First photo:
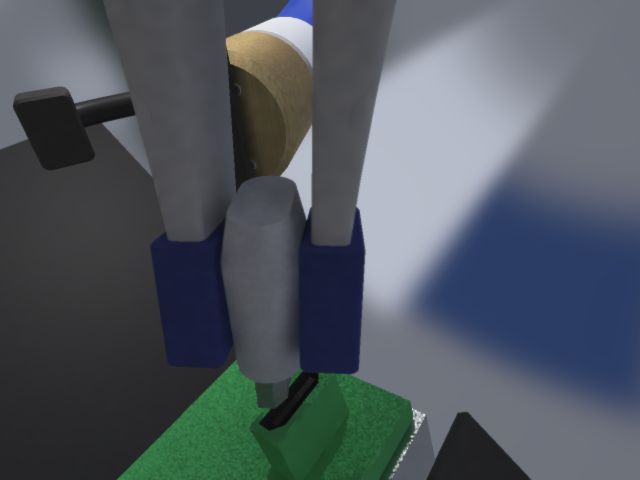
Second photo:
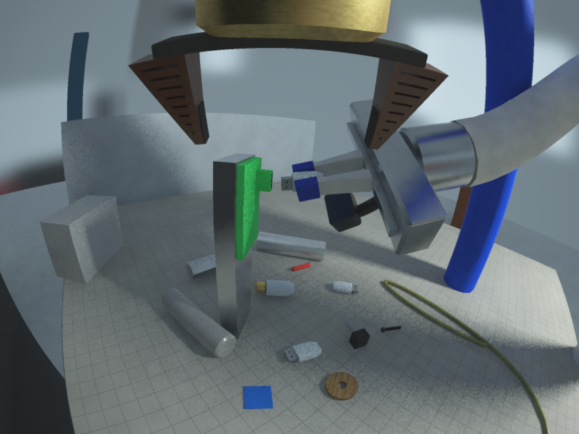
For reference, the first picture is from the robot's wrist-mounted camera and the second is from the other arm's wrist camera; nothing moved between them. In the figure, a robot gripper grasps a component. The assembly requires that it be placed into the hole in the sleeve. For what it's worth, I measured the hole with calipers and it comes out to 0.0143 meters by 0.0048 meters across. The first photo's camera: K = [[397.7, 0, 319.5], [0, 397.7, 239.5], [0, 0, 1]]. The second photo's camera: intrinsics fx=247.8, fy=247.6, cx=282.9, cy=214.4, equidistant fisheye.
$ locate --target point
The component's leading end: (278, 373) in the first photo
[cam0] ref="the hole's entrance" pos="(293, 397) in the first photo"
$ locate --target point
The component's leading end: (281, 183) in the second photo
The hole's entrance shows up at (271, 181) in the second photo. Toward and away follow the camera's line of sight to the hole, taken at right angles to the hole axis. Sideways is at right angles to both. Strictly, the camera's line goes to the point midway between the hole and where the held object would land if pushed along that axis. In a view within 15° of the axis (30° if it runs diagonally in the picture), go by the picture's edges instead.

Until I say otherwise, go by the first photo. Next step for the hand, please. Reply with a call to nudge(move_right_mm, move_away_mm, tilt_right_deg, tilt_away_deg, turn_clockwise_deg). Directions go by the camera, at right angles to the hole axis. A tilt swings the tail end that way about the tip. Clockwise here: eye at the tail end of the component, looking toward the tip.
nudge(0.6, 0.7, -13, 8, 34)
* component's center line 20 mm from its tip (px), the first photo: (270, 283)
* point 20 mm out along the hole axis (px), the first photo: (257, 319)
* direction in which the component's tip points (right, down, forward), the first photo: [0.00, 0.84, 0.54]
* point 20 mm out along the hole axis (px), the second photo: (295, 183)
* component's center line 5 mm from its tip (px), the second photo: (287, 182)
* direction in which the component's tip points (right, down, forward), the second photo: [-1.00, 0.07, -0.04]
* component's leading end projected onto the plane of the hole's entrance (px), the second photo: (271, 182)
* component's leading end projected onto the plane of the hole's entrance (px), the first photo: (291, 402)
